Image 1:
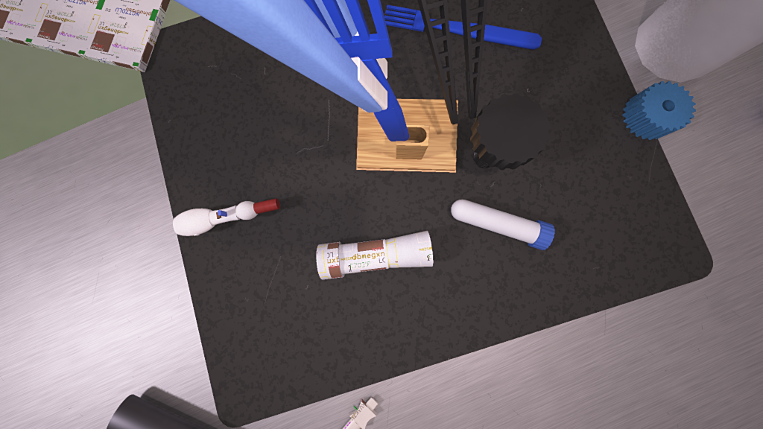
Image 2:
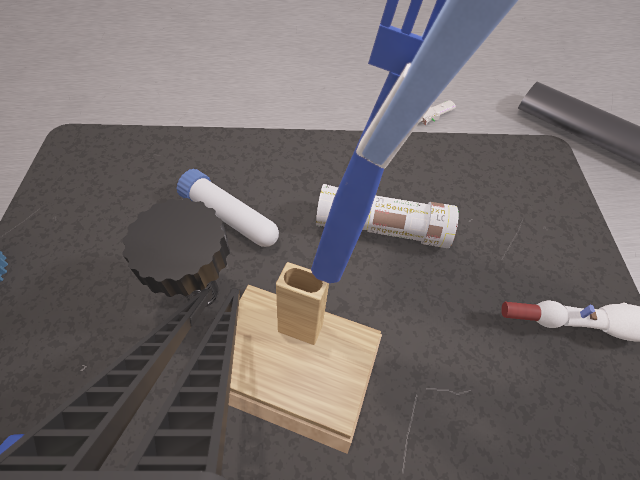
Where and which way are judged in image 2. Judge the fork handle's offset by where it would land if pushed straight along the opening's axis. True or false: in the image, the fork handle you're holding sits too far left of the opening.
False
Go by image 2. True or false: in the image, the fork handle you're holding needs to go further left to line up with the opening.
True
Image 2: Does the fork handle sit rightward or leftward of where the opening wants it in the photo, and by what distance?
Rightward, 10 mm
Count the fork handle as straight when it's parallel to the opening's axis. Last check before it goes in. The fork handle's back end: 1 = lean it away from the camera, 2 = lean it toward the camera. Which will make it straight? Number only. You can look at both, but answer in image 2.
1
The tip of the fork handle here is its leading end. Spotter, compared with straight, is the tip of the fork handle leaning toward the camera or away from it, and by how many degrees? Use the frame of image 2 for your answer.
Away from the camera, 2°
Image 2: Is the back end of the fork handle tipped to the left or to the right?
right
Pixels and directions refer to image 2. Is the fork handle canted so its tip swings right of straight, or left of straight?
Left
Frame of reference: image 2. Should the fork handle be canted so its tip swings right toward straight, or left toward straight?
Right
